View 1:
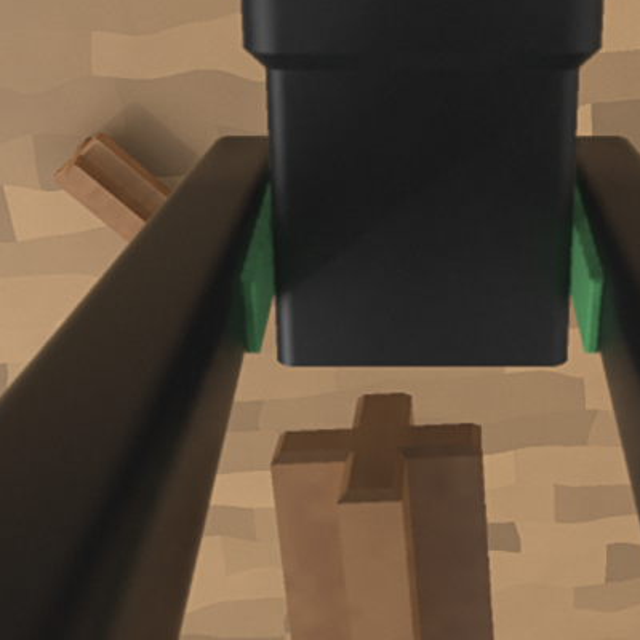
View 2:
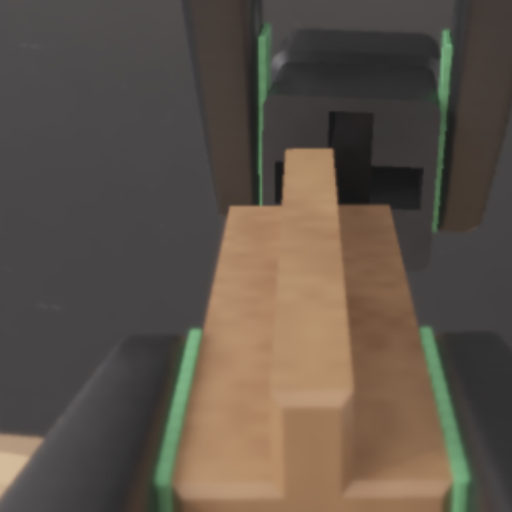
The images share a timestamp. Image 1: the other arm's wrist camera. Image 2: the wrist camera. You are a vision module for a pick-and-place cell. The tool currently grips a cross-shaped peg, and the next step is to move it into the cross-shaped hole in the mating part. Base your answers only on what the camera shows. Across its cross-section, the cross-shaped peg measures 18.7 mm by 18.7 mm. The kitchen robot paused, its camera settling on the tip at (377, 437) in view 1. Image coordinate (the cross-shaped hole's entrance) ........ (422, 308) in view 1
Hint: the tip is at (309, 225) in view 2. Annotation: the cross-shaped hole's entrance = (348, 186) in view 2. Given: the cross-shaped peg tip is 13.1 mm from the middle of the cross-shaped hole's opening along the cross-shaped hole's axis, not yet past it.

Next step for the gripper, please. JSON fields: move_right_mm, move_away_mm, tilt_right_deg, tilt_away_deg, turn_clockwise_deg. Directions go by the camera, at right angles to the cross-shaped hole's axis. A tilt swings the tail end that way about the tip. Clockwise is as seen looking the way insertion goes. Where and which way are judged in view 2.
{"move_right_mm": 3.9, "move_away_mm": -1.9, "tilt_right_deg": -4, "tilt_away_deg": 1, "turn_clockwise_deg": 2}
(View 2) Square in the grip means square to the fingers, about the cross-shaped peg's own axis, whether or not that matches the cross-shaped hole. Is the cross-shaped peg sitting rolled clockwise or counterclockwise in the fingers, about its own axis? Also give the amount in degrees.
0.0°
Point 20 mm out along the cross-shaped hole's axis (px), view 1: (422, 512)
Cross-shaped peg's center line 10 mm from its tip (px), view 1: (385, 533)
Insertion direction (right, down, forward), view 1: [0.00, -0.96, -0.28]
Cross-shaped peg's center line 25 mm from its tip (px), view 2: (310, 301)
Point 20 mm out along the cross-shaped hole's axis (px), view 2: (342, 234)
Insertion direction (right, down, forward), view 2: [0.05, -0.44, 0.90]
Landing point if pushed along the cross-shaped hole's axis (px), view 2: (316, 194)
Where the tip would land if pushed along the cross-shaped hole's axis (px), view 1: (375, 302)
